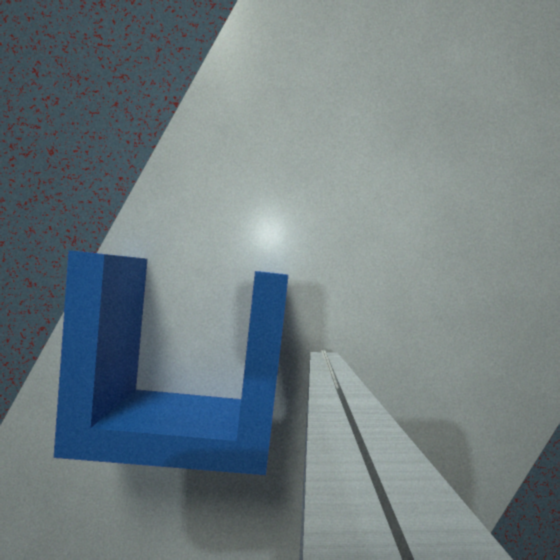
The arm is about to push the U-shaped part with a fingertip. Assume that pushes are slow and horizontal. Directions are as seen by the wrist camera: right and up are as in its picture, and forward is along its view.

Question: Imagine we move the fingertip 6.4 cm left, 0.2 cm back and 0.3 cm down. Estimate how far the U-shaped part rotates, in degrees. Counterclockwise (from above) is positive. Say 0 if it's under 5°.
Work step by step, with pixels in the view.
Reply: The push goes from (322, 361) to (207, 368).
In the view, it goes mostly left.
The center of mass is at (183, 372). Projected to the push's height, it's at (188, 366).
The push's line passes through the center of mass.
Pushing left, through the center of mass, slides it with almost no turn.
Answer: 0
